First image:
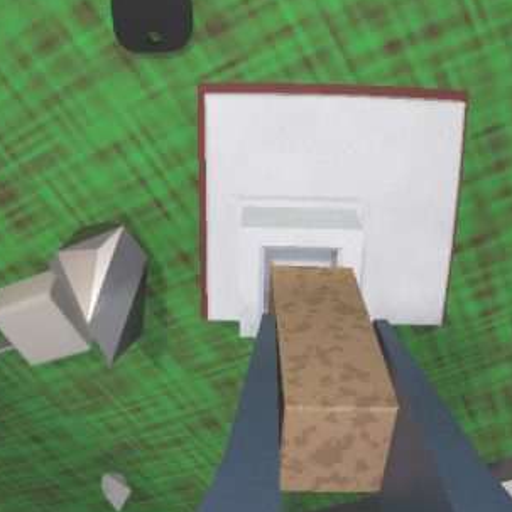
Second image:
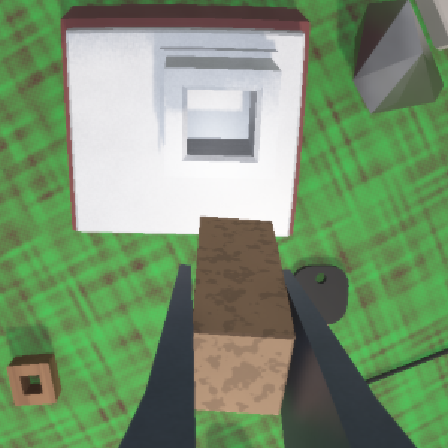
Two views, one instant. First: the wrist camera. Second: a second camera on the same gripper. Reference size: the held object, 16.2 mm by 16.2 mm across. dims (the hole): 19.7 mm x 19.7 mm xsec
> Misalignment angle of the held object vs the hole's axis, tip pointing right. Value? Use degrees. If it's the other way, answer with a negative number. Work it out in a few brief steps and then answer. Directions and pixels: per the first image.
Tip at (308, 301)
30 mm back along its center line: (324, 387)
If it were straight, that would be at (316, 379)
The difference has a component of 6.8 px right
At about 6.1 px/mm, that's 6.8 / 6.1 = 1.1 mm
Its tail end leans asin(1.1 / 30) = 2° that way, so its tip points left
Final answer: -2
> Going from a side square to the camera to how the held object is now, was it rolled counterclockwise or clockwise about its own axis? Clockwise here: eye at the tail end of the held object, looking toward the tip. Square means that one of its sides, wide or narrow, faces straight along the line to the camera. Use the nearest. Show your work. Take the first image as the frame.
Across its tip, its midline runs from (270, 300) to (345, 302)
Square to the camera, that would run from (271, 309) to (345, 294)
So it's rolled about 15° clockwise
Final answer: clockwise
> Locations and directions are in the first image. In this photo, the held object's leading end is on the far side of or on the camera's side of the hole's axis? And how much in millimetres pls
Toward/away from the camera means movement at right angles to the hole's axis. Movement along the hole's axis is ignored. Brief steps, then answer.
The first image: tip at (308, 301), hole at (300, 285)
The second image: tip at (232, 250), hole at (221, 124)
Let g be the gap along the axis, d the offset away from the first image's camera, and s the offset to the right in the first image
s ≈ 1.5 mm
In the first image it looks 3.5 mm out along the axis: 0.4 g + 0.92 d - 0.01 s = 3.5
In the second image it looks 28.3 mm out along the axis: 0.29 g - 0.95 d - 0.07 s = 28.3
Solving: g = 45.6 mm, d = -16.0 mm
Final answer: 16.0 mm to the camera's side
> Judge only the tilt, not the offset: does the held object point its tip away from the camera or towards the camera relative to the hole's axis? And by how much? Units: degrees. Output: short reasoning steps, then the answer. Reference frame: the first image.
Tip at (308, 301)
30 mm back along its center line: (324, 387)
If it were straight, that would be at (316, 379)
The difference has a component of 8.9 px away from the camera
At about 5.16 px/mm, that's 8.9 / 5.16 = 1.7 mm
Its tail end leans asin(1.7 / 30) = 3° that way, so its tip points towards the camera
Final answer: 3 deg towards
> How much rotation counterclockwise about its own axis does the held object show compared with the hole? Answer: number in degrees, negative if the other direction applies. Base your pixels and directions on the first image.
-2
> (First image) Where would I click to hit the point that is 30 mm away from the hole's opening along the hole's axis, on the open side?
(305, 337)
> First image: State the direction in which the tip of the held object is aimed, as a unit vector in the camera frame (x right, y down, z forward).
[0.06, -0.43, 0.90]
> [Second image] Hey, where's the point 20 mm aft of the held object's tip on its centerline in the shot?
(235, 293)
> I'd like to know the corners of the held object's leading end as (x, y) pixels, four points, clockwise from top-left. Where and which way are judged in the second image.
(201, 216), (269, 221), (262, 282), (197, 277)
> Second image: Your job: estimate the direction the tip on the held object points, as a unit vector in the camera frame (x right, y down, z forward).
[0.15, -0.40, 0.90]
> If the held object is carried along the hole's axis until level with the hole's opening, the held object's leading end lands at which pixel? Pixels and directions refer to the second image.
(222, 177)
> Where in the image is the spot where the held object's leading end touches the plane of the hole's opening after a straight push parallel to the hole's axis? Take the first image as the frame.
(299, 229)
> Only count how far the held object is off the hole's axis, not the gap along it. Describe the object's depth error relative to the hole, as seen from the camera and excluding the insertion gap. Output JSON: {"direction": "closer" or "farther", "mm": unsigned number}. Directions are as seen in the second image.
{"direction": "farther", "mm": 15.8}
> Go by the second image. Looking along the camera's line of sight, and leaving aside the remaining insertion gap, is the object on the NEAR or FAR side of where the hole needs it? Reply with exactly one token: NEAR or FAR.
FAR
